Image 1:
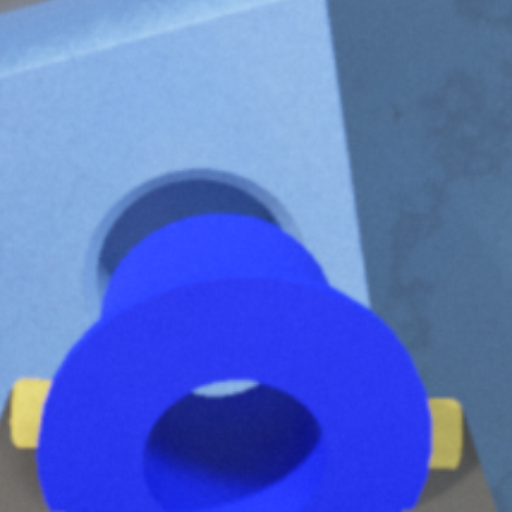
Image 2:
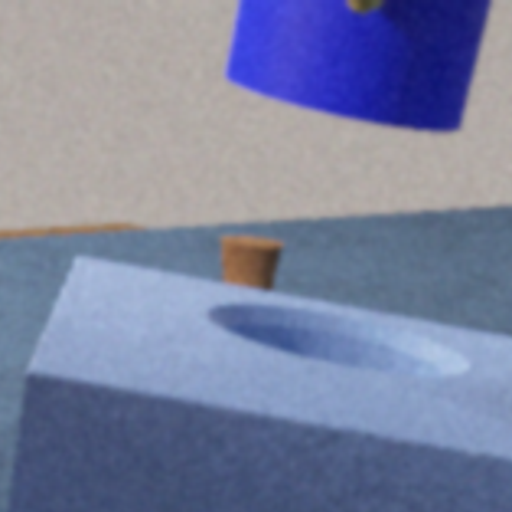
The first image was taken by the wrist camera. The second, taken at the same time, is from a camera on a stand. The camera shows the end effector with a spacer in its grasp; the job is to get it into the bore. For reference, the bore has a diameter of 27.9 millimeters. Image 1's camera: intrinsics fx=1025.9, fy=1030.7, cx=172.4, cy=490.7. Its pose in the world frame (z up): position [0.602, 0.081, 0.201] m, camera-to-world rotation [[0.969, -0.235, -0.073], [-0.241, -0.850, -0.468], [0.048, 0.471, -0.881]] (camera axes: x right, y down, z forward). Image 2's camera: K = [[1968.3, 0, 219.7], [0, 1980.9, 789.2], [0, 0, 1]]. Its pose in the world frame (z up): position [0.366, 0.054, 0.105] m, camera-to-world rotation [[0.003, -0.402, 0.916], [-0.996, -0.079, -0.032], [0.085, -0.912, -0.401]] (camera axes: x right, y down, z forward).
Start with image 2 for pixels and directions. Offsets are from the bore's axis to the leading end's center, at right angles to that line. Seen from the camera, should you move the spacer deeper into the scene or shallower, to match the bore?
Shallower
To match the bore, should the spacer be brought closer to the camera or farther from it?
Closer
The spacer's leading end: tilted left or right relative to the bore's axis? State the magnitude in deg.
1° left
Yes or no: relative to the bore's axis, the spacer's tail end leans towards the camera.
yes
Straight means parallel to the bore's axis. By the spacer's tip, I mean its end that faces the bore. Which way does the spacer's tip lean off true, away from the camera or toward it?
Away
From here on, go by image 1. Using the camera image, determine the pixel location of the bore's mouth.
(196, 283)
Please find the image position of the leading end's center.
(217, 329)
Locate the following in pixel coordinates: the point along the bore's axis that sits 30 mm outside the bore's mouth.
(219, 383)
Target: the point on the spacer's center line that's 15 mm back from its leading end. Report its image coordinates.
(225, 395)
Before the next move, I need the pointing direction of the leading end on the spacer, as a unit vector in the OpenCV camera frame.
[-0.02, -0.58, 0.81]
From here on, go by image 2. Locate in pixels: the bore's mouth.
(337, 337)
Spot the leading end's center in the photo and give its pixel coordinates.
(343, 100)
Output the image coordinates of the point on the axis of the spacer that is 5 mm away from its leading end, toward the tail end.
(353, 55)
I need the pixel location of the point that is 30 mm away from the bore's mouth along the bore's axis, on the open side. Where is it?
(391, 73)
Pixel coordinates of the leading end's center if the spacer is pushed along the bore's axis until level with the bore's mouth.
(298, 328)
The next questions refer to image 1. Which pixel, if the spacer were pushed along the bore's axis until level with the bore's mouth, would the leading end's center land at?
(197, 249)
